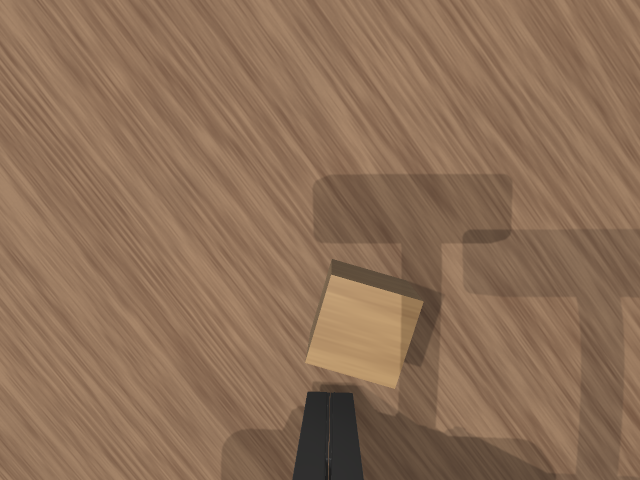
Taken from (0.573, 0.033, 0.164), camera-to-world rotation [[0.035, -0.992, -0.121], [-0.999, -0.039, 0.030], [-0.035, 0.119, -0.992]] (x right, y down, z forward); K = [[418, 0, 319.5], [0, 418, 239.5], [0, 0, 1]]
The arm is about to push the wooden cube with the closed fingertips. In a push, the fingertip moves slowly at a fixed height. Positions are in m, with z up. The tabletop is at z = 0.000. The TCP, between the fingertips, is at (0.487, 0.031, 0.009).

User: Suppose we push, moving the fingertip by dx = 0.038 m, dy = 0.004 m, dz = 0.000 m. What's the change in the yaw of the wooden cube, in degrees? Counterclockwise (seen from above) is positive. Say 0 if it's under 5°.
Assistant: -30
